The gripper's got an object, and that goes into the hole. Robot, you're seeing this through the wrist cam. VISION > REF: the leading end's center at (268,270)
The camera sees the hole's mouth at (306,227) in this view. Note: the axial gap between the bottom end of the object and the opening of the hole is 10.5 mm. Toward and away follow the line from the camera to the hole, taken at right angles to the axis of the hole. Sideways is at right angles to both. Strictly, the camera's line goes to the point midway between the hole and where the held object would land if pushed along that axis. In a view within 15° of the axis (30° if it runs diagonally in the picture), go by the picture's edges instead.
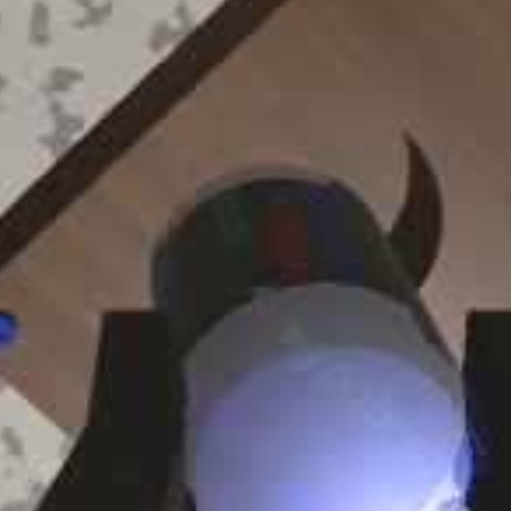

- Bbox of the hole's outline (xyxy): [171, 98, 442, 349]
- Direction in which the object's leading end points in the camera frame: [-0.01, -0.26, 0.96]
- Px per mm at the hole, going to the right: 7.4
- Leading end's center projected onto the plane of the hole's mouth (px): (257,237)
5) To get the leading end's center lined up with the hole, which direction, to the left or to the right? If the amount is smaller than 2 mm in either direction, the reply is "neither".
Right
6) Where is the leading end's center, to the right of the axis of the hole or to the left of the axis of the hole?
Left
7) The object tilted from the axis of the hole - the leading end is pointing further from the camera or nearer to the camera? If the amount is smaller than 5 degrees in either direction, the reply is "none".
none
